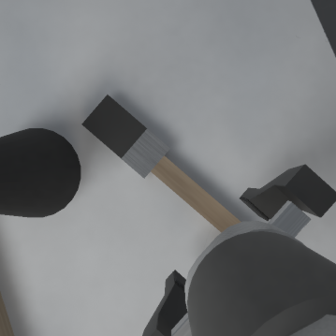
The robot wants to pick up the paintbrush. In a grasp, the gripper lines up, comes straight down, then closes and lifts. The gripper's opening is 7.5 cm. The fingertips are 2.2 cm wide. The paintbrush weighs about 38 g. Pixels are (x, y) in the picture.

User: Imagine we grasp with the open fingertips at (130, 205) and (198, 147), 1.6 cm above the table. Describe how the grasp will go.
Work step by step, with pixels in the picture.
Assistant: Way in: clear.
Between the pads: nothing. They close 0.3 cm short of it.
Answer: The fingers miss it, and close on air.
